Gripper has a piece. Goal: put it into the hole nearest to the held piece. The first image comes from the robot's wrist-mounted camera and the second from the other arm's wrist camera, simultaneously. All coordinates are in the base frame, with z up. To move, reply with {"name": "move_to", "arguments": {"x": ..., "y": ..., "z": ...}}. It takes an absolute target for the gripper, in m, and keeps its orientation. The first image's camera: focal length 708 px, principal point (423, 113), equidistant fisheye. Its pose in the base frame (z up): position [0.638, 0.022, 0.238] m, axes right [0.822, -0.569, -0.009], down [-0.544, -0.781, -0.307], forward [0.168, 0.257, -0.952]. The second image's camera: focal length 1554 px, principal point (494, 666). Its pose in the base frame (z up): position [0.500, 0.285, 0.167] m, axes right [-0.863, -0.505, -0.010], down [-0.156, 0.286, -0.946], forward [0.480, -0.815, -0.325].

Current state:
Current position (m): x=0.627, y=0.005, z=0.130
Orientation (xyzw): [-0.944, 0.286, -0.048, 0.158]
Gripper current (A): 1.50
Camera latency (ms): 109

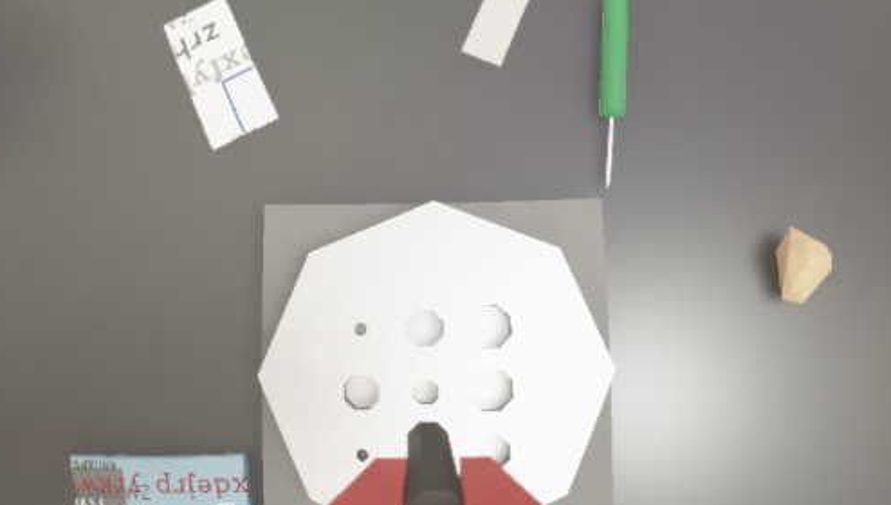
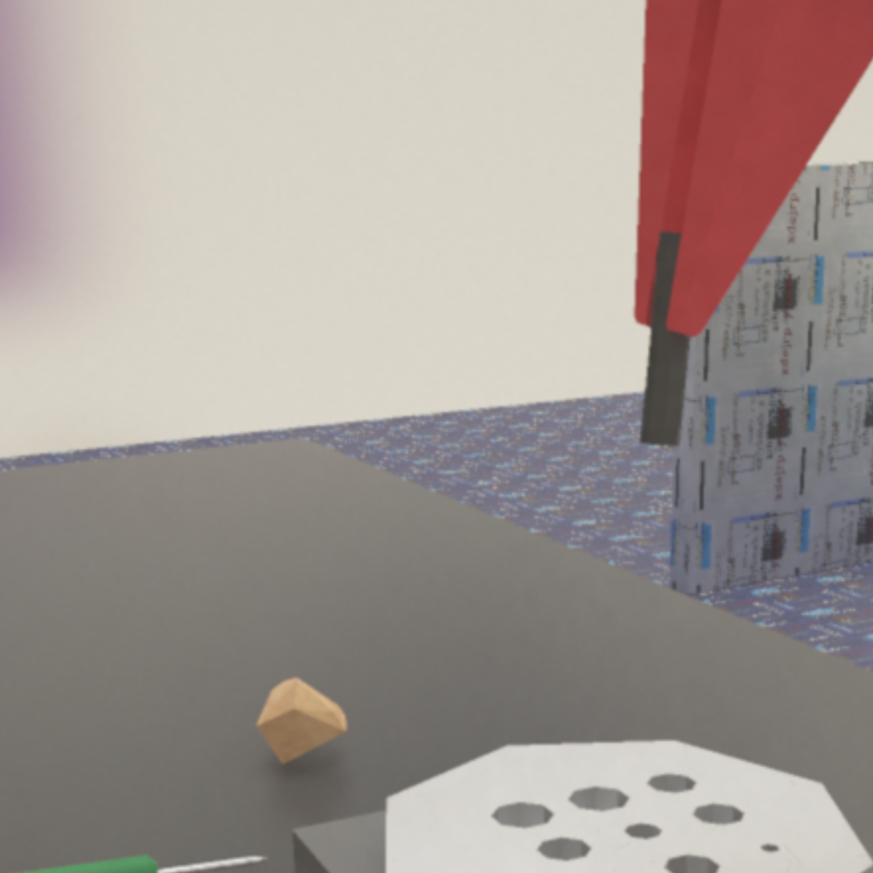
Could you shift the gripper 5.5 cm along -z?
{"name": "move_to", "arguments": {"x": 0.627, "y": 0.005, "z": 0.075}}

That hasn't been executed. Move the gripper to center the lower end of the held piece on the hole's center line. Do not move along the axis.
{"name": "move_to", "arguments": {"x": 0.628, "y": 0.007, "z": 0.130}}
